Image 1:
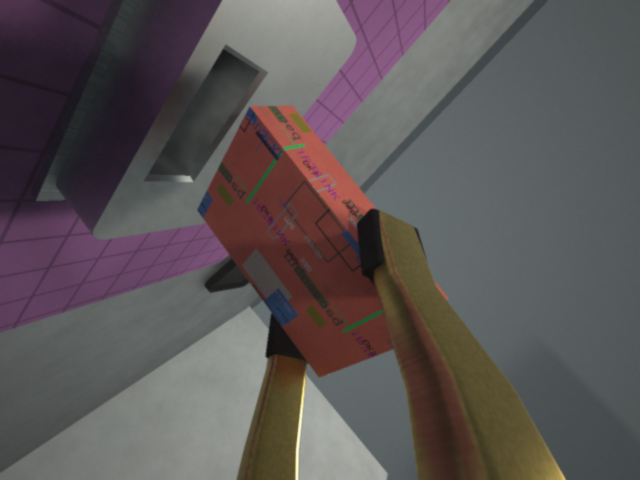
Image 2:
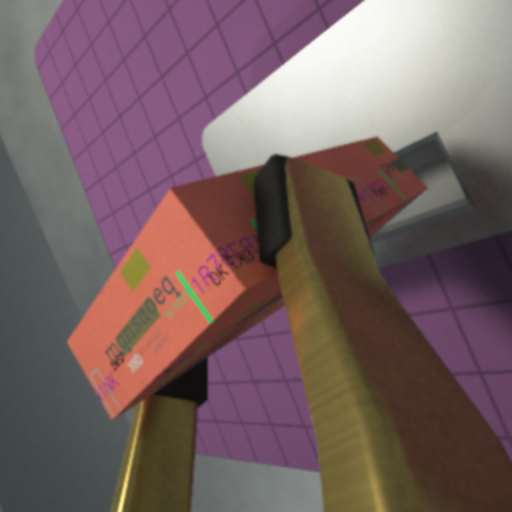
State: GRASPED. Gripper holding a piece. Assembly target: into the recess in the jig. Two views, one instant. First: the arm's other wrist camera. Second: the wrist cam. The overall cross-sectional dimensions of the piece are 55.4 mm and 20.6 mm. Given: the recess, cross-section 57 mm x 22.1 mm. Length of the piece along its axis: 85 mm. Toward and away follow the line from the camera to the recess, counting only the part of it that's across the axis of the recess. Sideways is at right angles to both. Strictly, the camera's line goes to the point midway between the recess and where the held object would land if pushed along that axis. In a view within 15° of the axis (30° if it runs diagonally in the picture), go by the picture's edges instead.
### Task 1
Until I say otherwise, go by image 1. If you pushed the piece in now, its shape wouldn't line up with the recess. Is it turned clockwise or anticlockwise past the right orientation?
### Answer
It's turned anticlockwise past it.
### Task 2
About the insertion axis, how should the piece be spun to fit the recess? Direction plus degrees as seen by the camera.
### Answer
CW 18°
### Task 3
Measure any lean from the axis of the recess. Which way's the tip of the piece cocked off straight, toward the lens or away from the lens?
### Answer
Toward
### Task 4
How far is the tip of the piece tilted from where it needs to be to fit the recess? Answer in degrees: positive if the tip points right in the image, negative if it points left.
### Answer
+4°
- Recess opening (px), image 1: (206, 126)
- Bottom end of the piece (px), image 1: (240, 162)
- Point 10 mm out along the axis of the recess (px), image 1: (221, 143)
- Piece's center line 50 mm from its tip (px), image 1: (318, 264)
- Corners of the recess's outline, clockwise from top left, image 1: (226, 52), (262, 74), (192, 178), (150, 177)
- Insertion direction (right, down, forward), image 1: [-0.67, -0.73, 0.14]
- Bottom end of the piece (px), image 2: (340, 219)
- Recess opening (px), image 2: (373, 203)
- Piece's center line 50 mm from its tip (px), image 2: (247, 266)
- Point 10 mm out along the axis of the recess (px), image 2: (359, 210)
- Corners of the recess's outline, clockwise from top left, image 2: (301, 202), (433, 139), (466, 204), (325, 253)
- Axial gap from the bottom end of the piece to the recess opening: 21 mm
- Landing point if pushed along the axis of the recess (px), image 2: (371, 204)
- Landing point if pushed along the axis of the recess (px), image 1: (207, 125)
